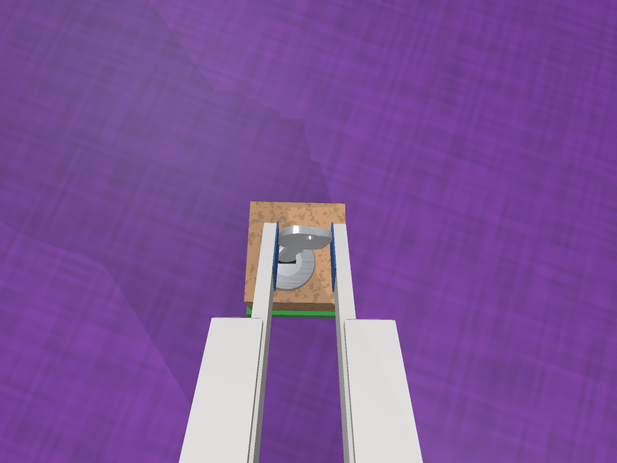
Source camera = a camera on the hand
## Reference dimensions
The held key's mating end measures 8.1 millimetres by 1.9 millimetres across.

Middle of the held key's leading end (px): (284, 259)
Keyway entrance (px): (287, 261)
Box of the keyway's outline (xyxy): [278, 258, 296, 263]
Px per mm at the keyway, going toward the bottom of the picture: 2.1
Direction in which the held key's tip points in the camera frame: [-0.29, 0.31, 0.91]
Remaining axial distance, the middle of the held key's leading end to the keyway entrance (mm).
Unclear when looking along the axis: roughly 0 to 16 mm. A side view would help.
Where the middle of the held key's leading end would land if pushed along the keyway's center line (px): (284, 261)
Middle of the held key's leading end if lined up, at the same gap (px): (286, 259)
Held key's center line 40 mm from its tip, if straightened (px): (281, 232)
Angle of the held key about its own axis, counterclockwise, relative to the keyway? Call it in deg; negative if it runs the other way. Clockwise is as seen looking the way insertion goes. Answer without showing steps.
0
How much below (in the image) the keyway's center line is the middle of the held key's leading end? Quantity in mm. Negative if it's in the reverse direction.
0
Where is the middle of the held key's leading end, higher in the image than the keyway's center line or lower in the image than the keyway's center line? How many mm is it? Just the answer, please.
0 mm
